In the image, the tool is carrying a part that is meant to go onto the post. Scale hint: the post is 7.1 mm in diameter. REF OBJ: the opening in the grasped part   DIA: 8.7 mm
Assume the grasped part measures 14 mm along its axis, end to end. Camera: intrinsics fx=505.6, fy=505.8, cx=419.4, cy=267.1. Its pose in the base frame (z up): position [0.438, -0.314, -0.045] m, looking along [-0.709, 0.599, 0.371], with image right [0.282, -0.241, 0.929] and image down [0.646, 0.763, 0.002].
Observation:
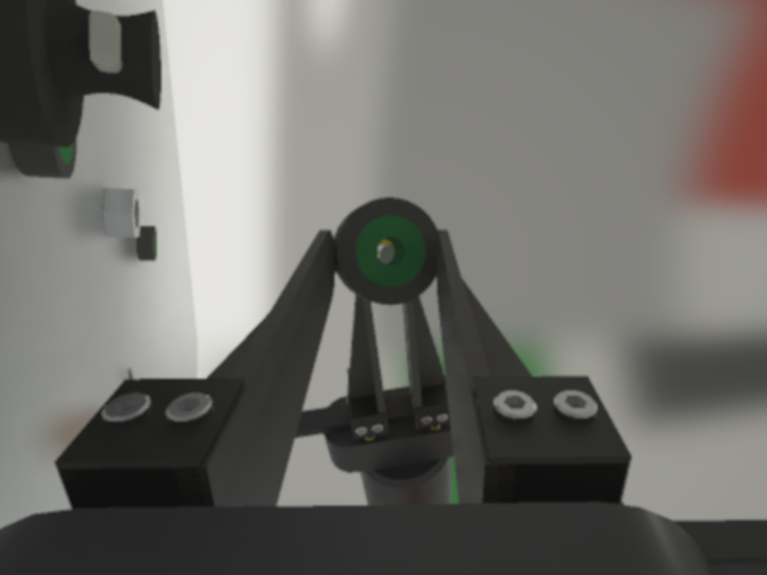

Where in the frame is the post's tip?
(389, 255)
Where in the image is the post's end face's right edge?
(400, 254)
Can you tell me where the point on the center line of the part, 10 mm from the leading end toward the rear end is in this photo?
(388, 251)
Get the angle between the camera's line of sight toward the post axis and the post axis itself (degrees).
5
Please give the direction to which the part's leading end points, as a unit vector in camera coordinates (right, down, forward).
[-0.29, -0.02, 0.96]
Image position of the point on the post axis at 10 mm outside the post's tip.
(392, 255)
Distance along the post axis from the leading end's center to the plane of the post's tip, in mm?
Unclear from nearly end-on: about 0 to 16 mm. A side view would help.
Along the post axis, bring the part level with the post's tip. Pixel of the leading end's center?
(381, 251)
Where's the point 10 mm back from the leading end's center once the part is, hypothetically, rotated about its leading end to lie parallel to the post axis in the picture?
(384, 252)
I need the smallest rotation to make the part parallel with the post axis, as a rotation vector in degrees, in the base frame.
[5, 6, 1]
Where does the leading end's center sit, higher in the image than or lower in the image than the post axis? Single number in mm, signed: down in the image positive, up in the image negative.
-1.1
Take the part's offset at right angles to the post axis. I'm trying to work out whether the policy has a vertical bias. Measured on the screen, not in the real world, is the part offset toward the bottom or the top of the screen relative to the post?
Top
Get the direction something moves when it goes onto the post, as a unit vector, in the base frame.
[-0.77, 0.59, 0.23]
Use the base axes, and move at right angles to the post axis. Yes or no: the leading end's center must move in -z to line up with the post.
No
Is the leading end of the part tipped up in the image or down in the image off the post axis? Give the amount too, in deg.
1° down
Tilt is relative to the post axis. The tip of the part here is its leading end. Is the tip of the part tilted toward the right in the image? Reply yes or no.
no
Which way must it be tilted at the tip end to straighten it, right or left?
right
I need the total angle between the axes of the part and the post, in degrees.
9
